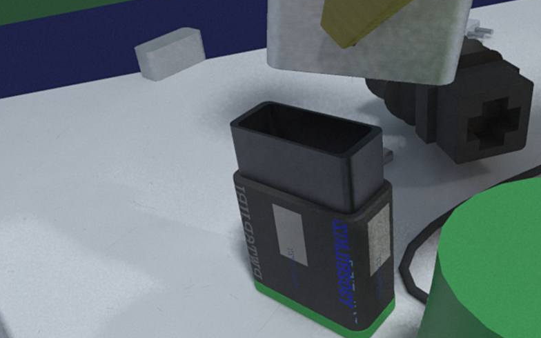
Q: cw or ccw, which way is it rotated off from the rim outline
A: ccw
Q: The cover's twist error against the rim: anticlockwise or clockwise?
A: The twist error is anticlockwise.
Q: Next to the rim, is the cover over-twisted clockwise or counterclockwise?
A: counterclockwise
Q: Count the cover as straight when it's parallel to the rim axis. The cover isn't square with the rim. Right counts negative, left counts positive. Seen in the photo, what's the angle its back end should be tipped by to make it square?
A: 9°
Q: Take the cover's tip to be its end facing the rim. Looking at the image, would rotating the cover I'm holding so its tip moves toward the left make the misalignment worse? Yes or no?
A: Yes
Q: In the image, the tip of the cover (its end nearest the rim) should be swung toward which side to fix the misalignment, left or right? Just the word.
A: right
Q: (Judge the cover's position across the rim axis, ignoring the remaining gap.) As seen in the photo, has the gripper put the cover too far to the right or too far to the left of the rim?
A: It has put it too far to the right.
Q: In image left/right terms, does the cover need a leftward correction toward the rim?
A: Yes
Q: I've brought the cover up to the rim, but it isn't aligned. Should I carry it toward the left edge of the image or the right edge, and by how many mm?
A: The left edge, 16 mm
